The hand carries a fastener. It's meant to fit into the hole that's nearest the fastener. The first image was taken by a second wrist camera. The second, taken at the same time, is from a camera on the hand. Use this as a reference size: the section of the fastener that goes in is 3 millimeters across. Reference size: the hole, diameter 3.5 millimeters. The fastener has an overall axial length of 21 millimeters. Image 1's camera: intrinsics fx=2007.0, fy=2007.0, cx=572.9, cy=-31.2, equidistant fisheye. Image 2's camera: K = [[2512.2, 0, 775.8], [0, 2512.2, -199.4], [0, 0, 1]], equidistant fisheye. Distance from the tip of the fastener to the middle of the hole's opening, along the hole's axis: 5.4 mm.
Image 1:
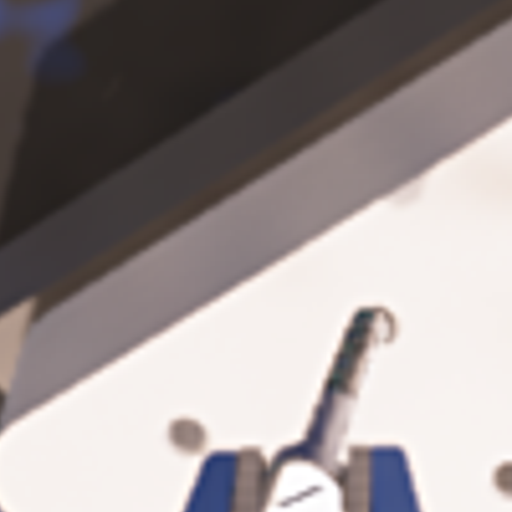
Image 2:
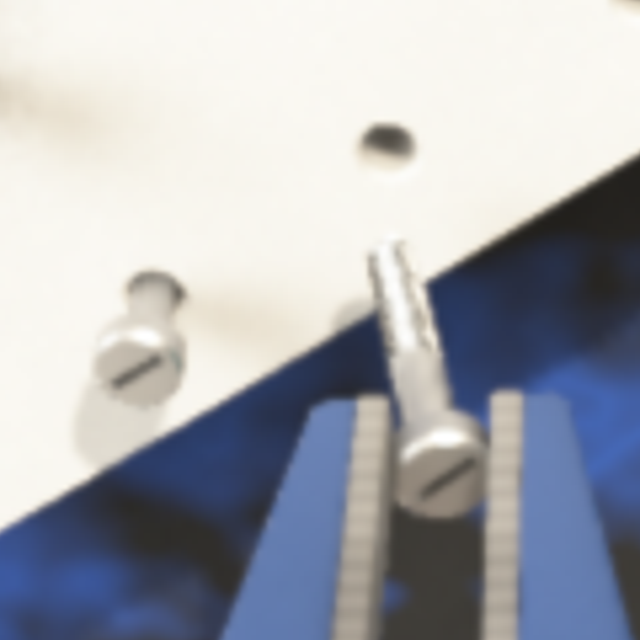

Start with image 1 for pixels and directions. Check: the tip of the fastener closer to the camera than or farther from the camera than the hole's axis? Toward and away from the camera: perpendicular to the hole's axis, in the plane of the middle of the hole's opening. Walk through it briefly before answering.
Image 1: tip at (368, 320), hole at (373, 325)
Image 2: tip at (390, 257), hole at (389, 152)
Let g be the gap along the axis, d the offset away from image 1's camera, and s the offset to the right in image 1
s ≈ -0.4 mm
In image 1 it looks -0.3 mm out along the axis: 0.55 g + 0.83 d = -0.3
In image 2 it looks 6.2 mm out along the axis: 0.52 g - 0.85 d + 0.09 s = 6.2
Solving: g = 5.5 mm, d = -4.0 mm
Answer: closer
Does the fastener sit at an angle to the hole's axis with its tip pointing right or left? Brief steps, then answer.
Tip at (368, 320)
20 mm back along its center line: (305, 483)
If it were straight, that would be at (364, 487)
The difference has a component of 59.0 px left
At about 15.29 px/mm, that's 59.0 / 15.29 = 3.9 mm
Its rear end leans asin(3.9 / 20) = 11° that way, so its tip points right
Answer: right
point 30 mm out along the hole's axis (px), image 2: (353, 461)
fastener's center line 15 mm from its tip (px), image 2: (427, 407)
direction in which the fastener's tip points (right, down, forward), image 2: [-0.26, -0.39, 0.88]
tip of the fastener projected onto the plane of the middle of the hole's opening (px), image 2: (395, 208)
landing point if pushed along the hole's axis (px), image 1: (370, 281)
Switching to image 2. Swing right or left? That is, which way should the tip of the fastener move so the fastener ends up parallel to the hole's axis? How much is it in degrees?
11 degrees right
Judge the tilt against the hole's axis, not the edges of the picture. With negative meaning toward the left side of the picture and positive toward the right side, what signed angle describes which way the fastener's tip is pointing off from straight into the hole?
-11°
